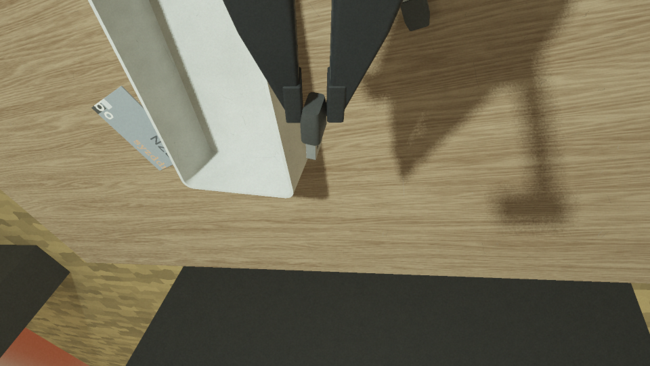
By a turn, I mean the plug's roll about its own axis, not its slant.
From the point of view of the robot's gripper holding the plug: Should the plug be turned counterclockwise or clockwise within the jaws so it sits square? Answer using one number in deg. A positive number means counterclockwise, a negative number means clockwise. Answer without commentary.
15

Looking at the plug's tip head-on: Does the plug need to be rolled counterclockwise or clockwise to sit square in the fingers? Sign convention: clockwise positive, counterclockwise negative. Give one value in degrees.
15

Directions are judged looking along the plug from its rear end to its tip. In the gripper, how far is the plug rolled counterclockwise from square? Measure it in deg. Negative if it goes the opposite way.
-15
